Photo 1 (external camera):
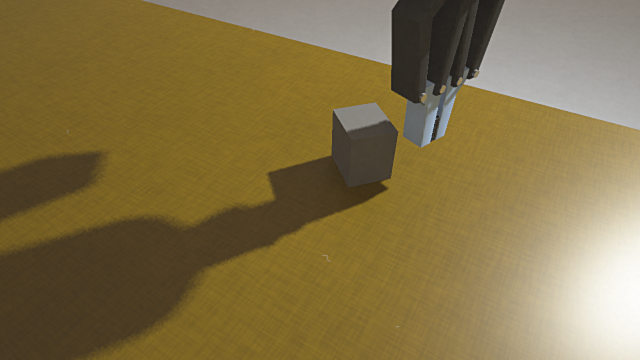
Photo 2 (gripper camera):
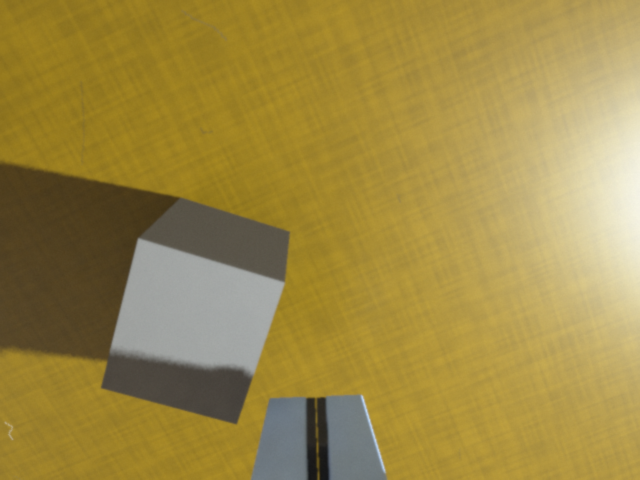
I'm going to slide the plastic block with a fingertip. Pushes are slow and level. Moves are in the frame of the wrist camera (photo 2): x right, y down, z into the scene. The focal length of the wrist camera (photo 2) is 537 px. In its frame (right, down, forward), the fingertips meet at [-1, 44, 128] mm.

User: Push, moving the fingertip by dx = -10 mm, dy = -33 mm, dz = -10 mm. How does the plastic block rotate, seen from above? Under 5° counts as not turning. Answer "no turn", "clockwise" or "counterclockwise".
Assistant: counterclockwise

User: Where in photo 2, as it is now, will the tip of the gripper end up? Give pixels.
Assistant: [269, 288]

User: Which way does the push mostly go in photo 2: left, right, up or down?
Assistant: up

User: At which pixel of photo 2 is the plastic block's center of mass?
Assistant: [206, 300]

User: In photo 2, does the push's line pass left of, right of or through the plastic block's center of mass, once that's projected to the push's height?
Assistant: Right of it
